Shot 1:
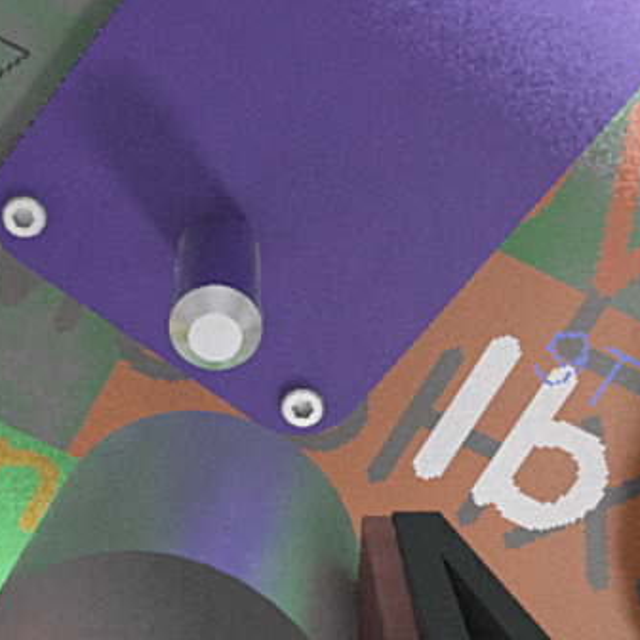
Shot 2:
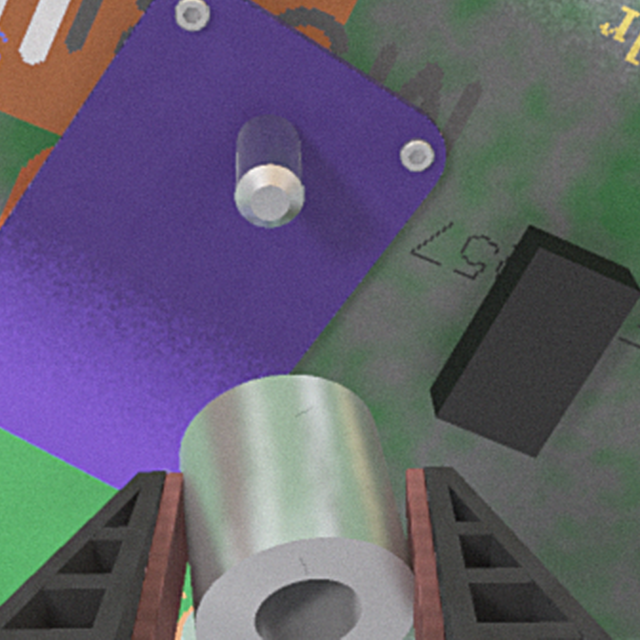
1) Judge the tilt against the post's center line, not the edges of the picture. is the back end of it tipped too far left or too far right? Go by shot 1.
left

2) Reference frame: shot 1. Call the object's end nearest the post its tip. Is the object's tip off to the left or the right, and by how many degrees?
The right, 6°

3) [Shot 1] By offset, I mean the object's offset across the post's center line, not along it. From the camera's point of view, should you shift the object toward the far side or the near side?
The far side

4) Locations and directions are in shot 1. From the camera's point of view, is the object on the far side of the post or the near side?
The near side

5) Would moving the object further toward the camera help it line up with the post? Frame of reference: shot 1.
No

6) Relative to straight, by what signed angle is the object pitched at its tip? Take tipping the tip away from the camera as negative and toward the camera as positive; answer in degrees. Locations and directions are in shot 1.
-11°

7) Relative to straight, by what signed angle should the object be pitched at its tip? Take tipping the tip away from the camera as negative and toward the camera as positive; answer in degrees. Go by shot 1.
+11°

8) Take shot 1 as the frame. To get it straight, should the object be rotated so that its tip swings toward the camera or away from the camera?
Toward the camera
